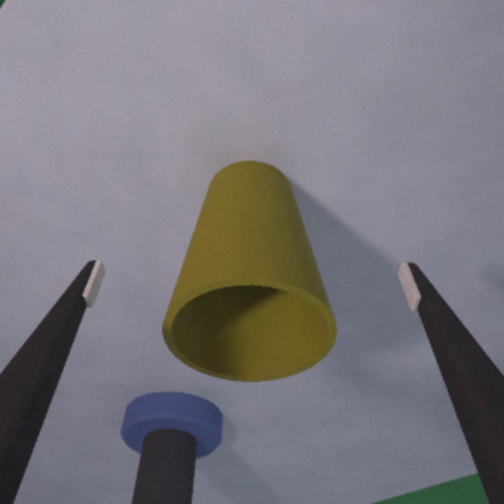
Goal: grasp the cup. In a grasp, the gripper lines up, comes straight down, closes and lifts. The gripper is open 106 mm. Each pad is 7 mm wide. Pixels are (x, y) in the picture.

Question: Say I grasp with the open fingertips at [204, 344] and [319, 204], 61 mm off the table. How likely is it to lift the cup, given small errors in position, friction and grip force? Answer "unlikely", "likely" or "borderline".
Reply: likely
